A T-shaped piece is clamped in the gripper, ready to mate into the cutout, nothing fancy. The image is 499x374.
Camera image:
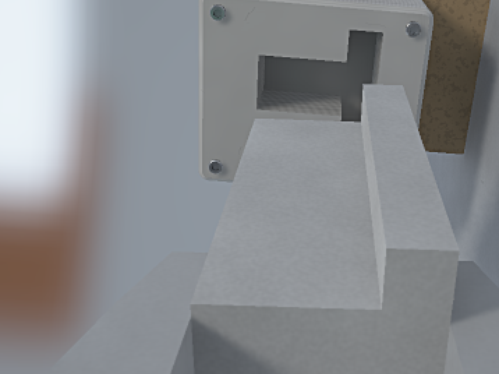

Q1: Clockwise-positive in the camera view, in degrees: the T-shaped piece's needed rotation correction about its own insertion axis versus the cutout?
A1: 3°

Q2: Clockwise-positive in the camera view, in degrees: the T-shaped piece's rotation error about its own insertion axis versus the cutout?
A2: -3°

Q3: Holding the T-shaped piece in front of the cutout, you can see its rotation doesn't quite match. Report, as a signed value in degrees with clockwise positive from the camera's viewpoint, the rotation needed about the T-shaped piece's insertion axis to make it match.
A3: +3 degrees

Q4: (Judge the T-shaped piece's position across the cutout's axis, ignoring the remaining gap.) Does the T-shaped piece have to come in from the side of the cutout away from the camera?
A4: Yes

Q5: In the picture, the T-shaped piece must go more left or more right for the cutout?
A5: More left

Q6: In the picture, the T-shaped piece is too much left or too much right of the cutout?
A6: Too much right
